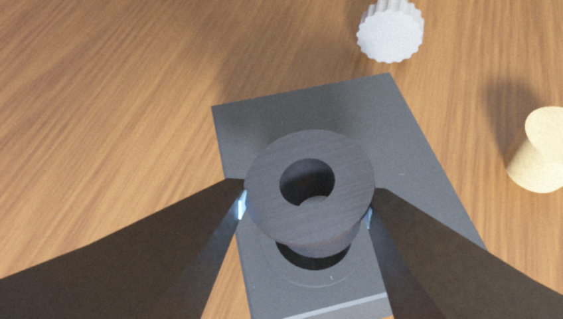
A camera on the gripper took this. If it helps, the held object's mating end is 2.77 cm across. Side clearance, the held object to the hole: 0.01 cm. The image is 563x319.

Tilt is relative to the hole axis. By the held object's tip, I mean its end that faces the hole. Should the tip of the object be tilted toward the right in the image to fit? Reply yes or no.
no
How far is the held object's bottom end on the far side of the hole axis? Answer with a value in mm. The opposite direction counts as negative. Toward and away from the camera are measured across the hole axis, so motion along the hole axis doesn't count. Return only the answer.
0
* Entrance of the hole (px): [313, 231]
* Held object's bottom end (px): [318, 217]
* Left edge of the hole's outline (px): [274, 225]
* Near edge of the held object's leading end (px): [312, 257]
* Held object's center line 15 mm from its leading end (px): [311, 194]
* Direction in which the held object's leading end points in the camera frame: [0.23, 0.55, 0.80]
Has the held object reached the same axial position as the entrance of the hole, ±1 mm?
No
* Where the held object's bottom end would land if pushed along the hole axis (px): [316, 232]
